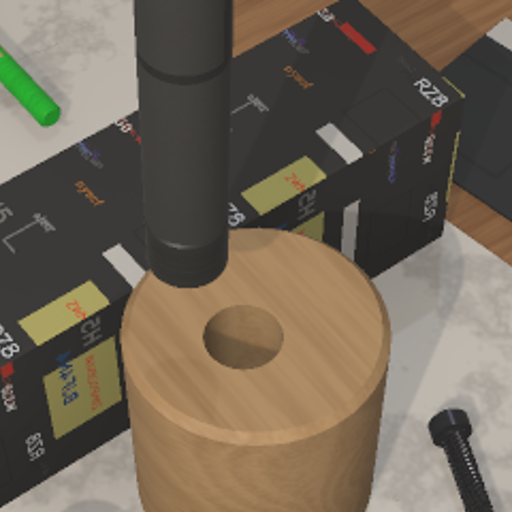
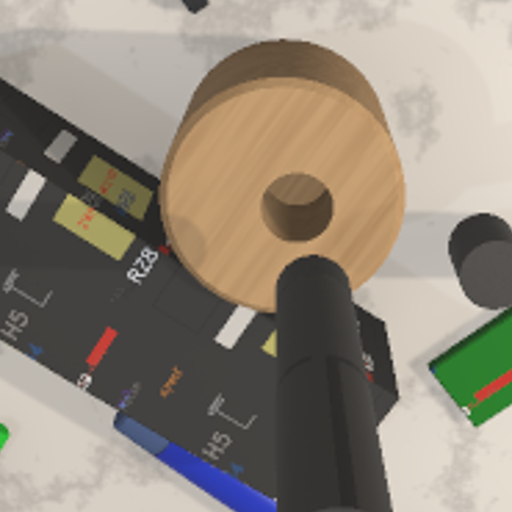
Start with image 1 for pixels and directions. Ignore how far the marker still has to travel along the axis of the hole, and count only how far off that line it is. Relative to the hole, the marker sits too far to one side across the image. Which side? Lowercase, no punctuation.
left
